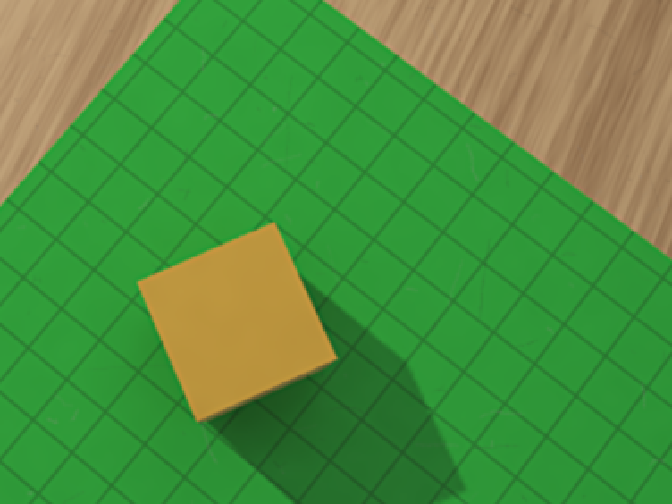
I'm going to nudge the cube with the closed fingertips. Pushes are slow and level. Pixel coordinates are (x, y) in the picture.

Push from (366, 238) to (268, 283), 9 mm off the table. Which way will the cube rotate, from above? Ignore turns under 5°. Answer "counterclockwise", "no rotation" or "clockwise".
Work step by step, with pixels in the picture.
In the picture, it goes mostly left.
The center of mass is at (238, 328). Projected to the push's height, it's at (239, 332).
The push's line passes above the center of mass.
Pushing left, above the center of mass, turns it counterclockwise.
Answer: counterclockwise
